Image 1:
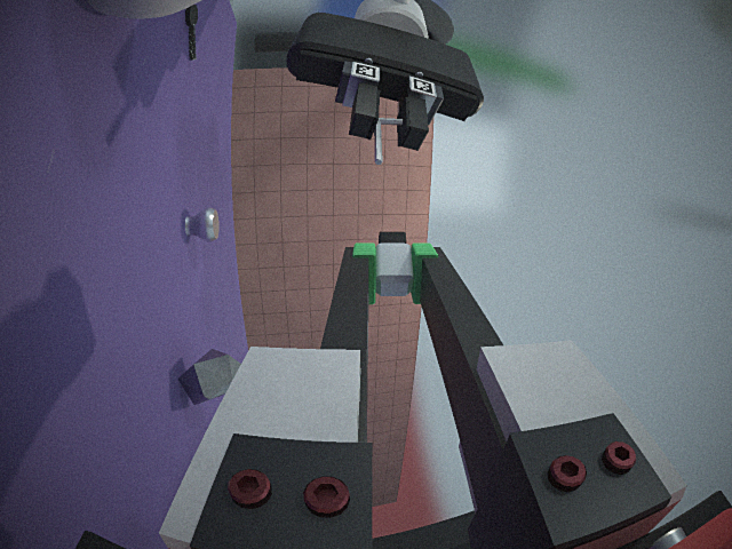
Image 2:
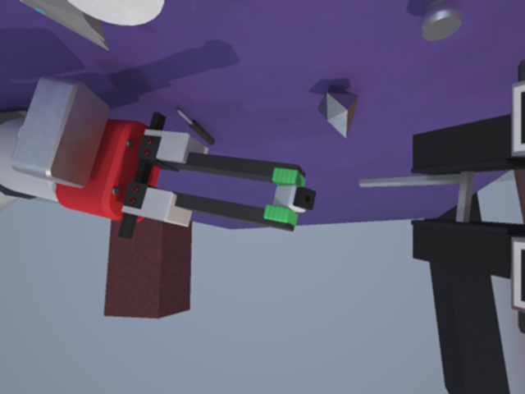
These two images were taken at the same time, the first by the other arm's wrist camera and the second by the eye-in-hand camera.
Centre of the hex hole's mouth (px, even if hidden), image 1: (391, 240)
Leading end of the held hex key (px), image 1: (378, 162)
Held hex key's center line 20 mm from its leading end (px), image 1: (377, 140)
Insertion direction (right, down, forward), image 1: [0.00, 0.82, -0.57]
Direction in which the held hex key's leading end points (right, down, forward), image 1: [0.00, 0.82, -0.57]
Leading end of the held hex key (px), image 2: (361, 182)
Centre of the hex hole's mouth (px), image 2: (307, 198)
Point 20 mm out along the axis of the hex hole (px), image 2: (335, 198)
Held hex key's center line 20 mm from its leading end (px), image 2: (405, 180)
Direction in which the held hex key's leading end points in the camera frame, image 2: [-0.55, 0.00, 0.84]
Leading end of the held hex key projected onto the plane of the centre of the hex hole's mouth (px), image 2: (297, 185)
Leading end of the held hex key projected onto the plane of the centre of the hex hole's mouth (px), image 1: (380, 225)

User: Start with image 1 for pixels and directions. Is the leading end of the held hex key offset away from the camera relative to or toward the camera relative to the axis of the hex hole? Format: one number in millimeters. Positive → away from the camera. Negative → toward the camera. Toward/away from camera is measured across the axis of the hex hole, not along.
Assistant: -9.1

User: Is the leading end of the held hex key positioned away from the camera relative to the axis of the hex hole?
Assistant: No

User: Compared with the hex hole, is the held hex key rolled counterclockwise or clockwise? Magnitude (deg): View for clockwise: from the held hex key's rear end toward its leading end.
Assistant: Unclear from this view: somewhere between 20° clockwise and 23° counterclockwise. I'd look again from closer, or from another side.
